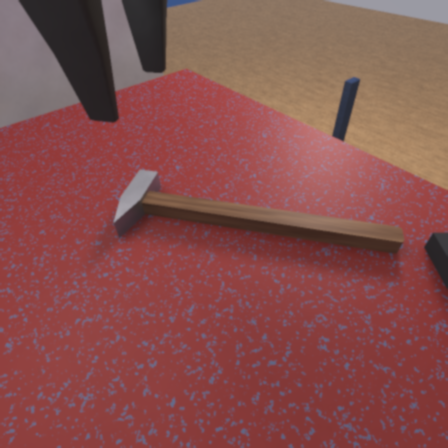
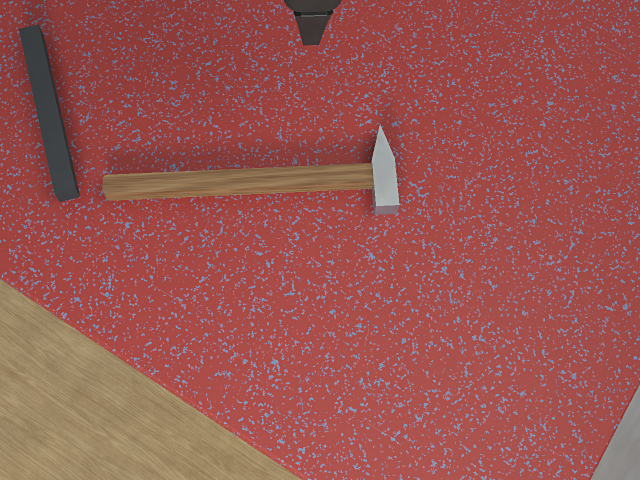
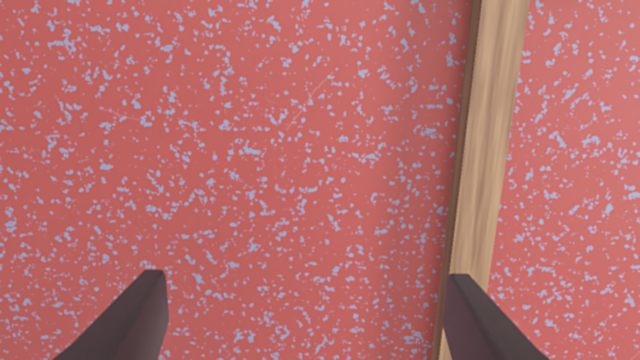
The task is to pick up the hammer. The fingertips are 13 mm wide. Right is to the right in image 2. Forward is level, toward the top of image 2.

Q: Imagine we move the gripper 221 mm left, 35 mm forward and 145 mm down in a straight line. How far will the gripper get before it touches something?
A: All the way
